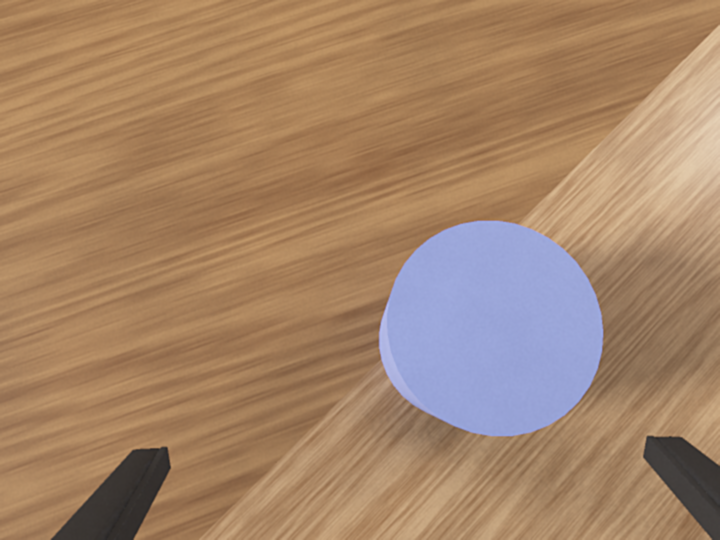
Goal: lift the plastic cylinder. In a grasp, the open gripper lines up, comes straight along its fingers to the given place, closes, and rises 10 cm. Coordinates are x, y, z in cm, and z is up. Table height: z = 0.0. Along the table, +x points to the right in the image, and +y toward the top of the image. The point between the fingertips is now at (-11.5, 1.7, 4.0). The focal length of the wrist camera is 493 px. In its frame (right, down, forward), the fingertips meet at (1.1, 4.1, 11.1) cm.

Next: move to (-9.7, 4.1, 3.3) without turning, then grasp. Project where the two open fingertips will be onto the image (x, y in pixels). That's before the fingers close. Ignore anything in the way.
(262, 351) and (689, 341)

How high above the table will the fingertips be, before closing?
3.3 cm

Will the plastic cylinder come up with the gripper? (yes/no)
yes

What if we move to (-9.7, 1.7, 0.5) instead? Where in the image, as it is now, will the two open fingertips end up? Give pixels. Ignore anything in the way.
(274, 438) and (637, 430)

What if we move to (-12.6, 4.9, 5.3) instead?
(109, 309) and (608, 298)

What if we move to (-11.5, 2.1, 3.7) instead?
(175, 439) and (635, 428)
